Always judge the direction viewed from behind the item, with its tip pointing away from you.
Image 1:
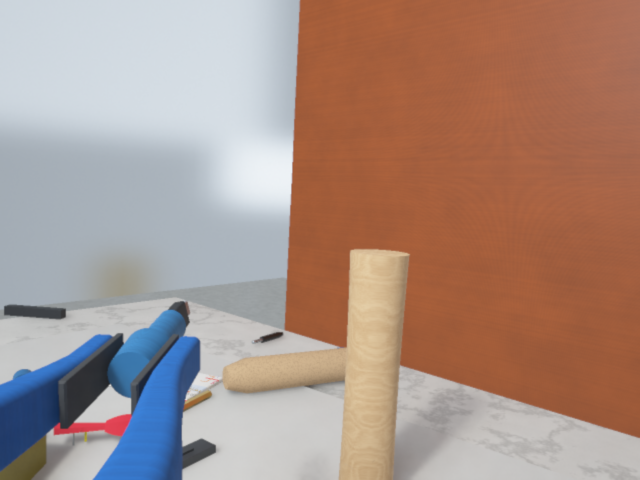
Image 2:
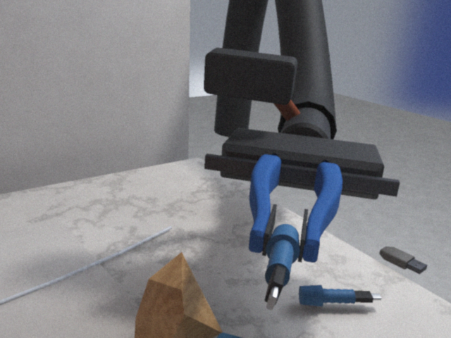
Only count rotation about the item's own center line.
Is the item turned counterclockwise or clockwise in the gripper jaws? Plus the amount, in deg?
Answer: Counterclockwise, 13 degrees
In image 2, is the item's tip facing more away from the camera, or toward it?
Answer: Toward
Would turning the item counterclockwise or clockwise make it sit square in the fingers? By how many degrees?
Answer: Clockwise, 13 degrees
